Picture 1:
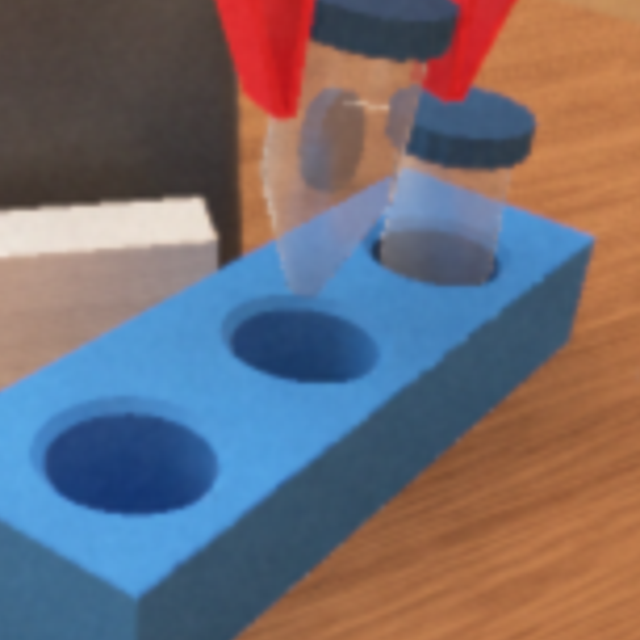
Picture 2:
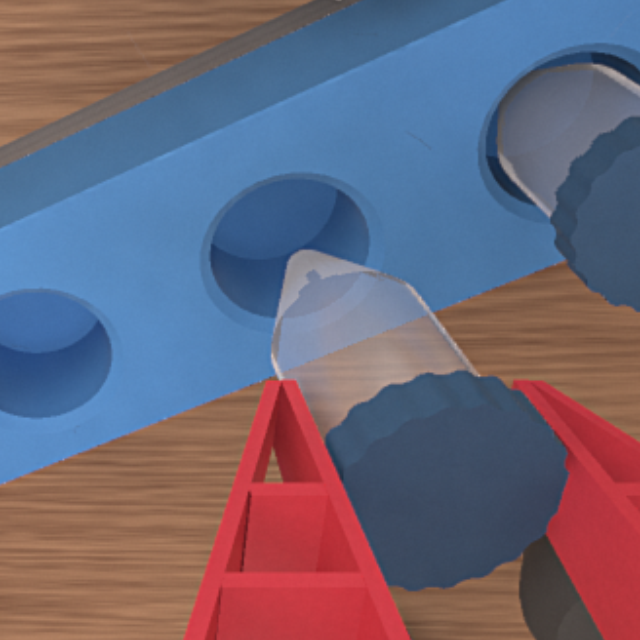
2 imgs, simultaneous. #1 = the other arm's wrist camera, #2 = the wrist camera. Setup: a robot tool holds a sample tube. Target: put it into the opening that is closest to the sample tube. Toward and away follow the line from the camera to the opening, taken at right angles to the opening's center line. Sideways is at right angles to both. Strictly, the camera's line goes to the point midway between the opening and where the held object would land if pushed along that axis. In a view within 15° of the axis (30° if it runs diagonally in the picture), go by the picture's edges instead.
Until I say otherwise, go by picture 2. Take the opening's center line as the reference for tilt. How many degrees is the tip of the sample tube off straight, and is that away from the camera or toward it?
3.9°, toward the camera
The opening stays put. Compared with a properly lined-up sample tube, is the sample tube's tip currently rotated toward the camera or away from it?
The tip is rotated 3.9° toward the camera.
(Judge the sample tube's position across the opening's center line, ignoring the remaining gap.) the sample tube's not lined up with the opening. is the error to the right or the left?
to the right
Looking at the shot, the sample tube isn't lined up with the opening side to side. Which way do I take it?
Left
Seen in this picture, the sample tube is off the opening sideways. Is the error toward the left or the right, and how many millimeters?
Toward the right, 1.2 mm
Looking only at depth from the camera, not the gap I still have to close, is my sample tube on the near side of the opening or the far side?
It's on the near side.
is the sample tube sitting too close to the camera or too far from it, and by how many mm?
too close to the camera, 2.4 mm
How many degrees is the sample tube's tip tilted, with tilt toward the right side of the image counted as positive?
-3.4°
